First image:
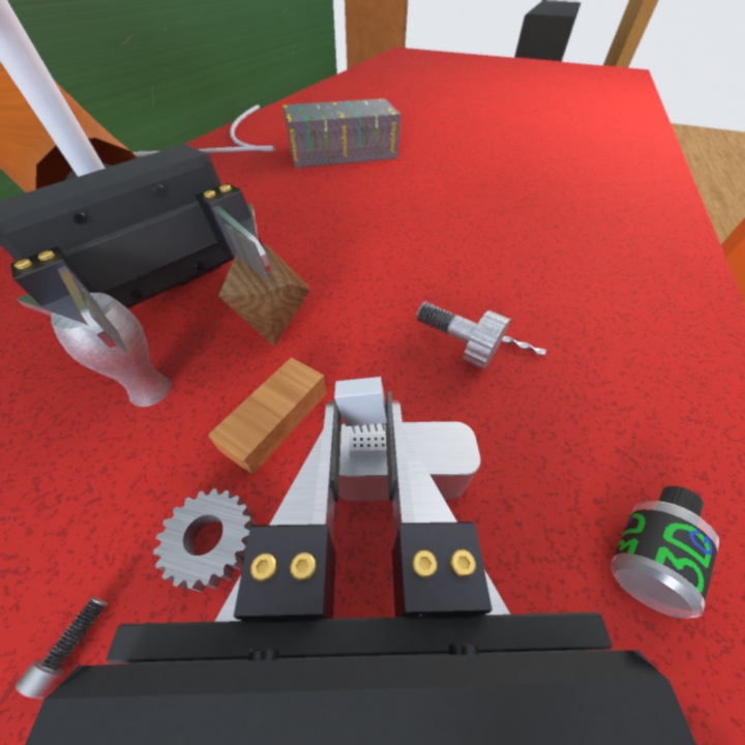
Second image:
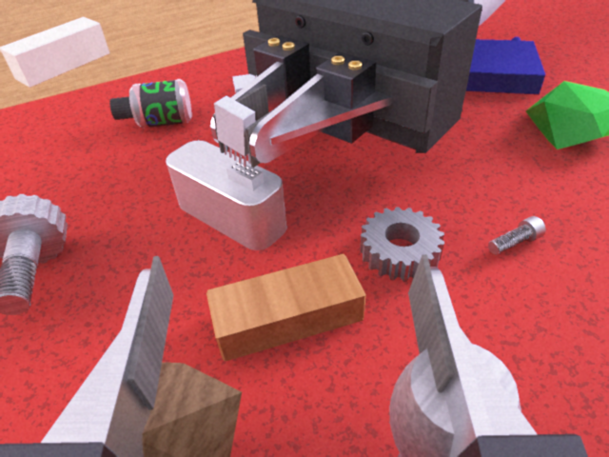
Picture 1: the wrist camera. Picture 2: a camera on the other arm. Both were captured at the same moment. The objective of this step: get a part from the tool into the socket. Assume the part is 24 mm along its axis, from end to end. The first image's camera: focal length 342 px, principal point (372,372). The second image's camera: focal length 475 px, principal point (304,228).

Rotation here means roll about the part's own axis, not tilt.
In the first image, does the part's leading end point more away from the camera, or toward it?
away
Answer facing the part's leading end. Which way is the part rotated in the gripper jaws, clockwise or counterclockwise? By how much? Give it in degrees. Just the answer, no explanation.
0°
